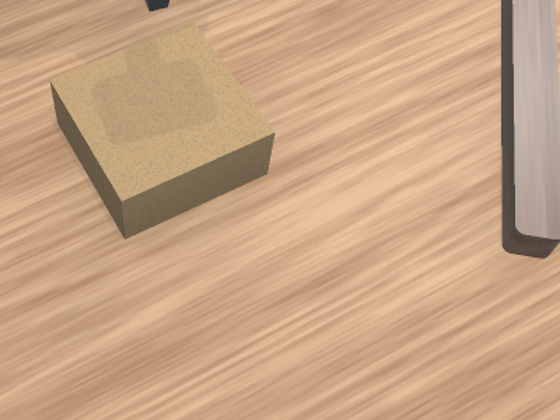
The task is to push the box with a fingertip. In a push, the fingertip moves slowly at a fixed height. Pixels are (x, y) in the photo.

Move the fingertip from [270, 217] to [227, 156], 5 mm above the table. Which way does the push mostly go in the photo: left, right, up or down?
up

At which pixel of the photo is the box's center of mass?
[160, 127]

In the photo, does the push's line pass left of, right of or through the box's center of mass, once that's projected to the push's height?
Right of it

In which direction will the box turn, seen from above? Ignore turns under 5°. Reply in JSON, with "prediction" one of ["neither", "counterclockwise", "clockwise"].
{"prediction": "counterclockwise"}
